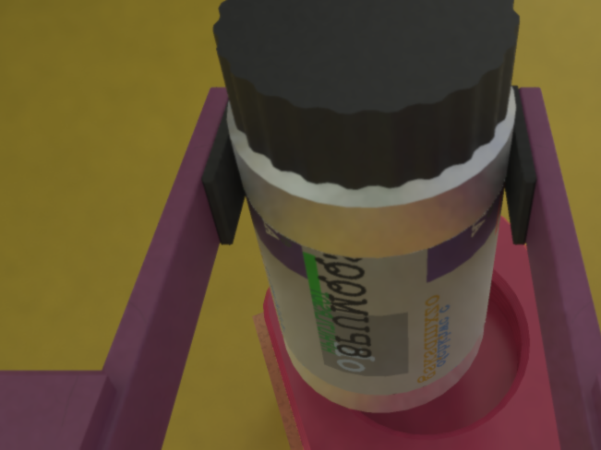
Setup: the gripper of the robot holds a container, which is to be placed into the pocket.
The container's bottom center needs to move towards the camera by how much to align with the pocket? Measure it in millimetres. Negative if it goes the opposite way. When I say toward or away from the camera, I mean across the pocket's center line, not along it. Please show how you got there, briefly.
Bottom at (384, 316), pocket at (424, 330)
Gap along the axis ≈ 9.4 mm
Pushed straight in, it lands at (385, 340)
Its miss has a component of 9.0 px towards the camera
Scale that way ≈ 4.38 px/mm
Offset = 9.0 / 4.38 = 2.1 mm
So: -2.1

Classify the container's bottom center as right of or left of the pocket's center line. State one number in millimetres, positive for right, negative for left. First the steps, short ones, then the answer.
Bottom at (384, 316), pocket at (424, 330)
Gap along the axis ≈ 9.4 mm
Pushed straight in, it lands at (385, 340)
Its miss has a component of 38.6 px left
Scale that way ≈ 4.73 px/mm
Offset = 38.6 / 4.73 = 8.2 mm
So: -8.2
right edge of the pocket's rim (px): (521, 329)
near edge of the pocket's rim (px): (427, 431)
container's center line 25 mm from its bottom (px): (380, 241)
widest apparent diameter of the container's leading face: 179 px
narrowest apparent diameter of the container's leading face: 161 px
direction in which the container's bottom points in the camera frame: [0.00, 0.73, 0.68]
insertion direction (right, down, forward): [0.00, 0.73, 0.68]
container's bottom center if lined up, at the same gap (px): (424, 307)
